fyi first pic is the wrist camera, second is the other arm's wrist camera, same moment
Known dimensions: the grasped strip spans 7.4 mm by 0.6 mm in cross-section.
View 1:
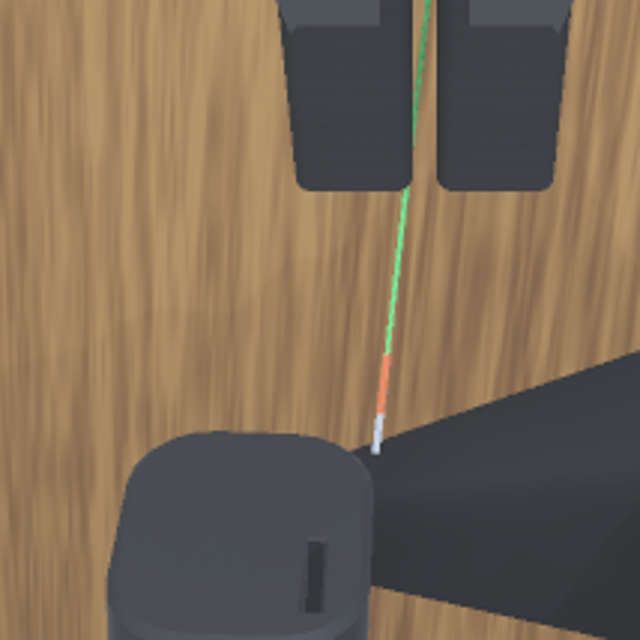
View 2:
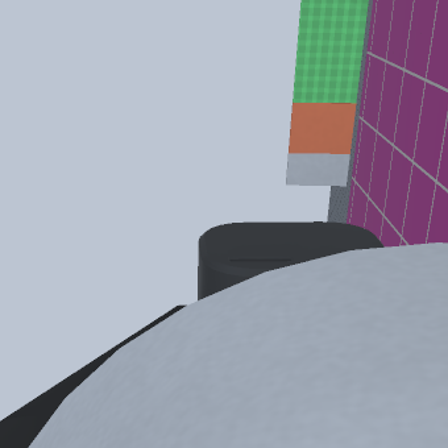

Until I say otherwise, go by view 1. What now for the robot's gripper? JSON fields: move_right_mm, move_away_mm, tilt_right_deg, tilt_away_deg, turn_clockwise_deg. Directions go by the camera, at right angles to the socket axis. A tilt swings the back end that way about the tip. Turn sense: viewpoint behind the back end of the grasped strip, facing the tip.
{"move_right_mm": -5.0, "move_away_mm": -5.6, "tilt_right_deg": -3, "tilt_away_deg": 0, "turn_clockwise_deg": -3}
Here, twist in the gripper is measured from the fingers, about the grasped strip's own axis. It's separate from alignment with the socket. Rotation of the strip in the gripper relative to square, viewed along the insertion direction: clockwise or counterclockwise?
Clockwise
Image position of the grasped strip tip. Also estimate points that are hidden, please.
(379, 424)
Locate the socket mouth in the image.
(314, 573)
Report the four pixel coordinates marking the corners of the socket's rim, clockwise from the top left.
(308, 538), (325, 539), (320, 610), (302, 609)
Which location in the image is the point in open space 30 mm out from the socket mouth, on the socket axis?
(322, 276)
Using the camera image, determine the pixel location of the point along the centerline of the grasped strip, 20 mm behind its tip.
(402, 223)
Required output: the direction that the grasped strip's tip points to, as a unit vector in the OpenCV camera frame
[-0.10, 0.89, 0.45]
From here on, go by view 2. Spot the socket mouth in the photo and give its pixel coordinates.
(260, 258)
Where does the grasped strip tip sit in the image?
(315, 184)
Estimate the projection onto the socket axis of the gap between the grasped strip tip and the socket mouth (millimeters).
11.4
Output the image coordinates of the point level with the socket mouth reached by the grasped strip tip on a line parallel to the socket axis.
(308, 271)
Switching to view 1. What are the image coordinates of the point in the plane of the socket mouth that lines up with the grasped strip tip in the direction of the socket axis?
(374, 528)
